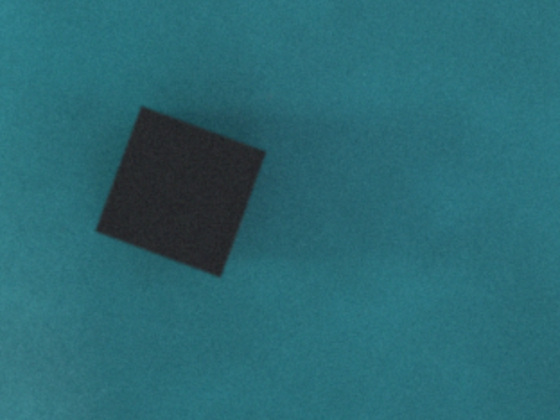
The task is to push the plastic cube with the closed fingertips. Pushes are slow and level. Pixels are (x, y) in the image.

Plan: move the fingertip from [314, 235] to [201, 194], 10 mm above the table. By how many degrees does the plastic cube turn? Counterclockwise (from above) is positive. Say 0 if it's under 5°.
0
